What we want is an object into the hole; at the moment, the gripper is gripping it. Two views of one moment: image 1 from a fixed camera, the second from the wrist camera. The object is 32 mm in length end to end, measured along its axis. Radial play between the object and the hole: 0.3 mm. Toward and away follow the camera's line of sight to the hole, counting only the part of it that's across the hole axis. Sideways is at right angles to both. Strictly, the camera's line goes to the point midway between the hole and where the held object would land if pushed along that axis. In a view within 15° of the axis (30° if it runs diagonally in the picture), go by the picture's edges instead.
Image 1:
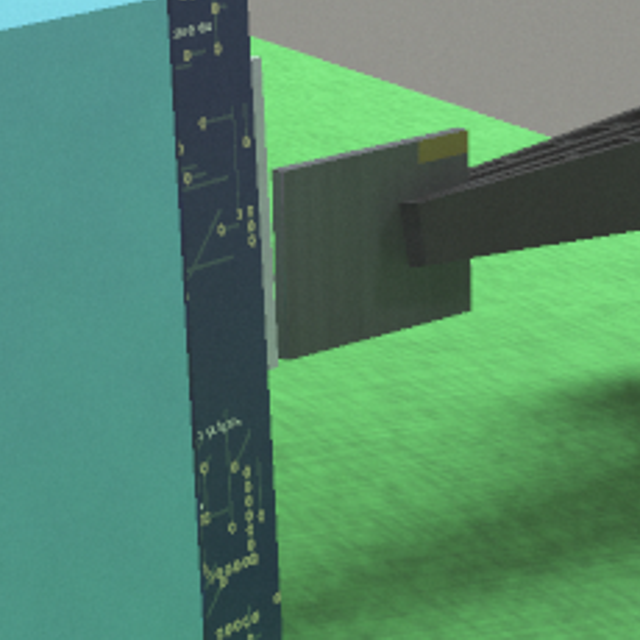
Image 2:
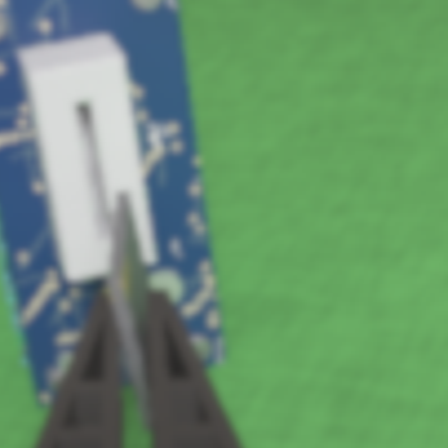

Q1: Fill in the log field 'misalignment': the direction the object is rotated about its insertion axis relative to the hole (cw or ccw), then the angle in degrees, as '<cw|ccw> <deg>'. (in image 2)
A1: ccw 4
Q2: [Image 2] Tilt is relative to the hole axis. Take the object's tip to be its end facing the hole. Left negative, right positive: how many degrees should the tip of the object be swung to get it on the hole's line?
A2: -12°
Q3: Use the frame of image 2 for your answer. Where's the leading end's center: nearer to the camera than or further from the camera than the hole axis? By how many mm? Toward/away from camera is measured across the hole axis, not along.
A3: 10.3 mm further
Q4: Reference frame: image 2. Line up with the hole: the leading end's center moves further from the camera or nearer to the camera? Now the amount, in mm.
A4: 10.3 mm nearer
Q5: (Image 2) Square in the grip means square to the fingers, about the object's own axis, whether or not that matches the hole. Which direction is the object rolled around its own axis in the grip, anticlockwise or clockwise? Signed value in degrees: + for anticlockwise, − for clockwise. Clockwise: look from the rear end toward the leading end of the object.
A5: 11
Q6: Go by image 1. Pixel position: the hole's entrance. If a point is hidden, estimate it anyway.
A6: (220, 208)
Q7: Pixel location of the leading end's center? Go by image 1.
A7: (278, 265)
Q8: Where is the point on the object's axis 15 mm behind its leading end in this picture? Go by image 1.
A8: (368, 243)
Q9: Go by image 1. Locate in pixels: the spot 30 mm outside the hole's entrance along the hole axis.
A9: (361, 167)
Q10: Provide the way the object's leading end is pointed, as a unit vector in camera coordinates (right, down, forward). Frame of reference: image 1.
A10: [-0.72, 0.13, -0.68]
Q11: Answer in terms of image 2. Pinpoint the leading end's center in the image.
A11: (138, 258)
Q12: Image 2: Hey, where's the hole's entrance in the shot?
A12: (95, 172)
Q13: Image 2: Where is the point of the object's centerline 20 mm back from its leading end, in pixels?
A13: (135, 317)
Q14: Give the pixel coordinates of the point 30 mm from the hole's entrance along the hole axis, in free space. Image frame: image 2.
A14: (132, 244)
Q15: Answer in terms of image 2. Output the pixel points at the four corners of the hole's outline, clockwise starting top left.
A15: (75, 104), (91, 101), (114, 237), (99, 241)
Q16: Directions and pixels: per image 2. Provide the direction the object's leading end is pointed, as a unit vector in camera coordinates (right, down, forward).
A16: [0.01, -0.43, 0.90]
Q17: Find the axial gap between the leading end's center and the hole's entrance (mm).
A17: 14.9
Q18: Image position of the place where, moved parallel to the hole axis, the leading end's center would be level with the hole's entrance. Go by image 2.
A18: (120, 223)
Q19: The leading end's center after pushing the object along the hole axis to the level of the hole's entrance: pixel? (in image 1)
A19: (206, 288)
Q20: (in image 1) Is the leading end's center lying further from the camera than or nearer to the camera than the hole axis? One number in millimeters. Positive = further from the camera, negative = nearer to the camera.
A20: 5.5
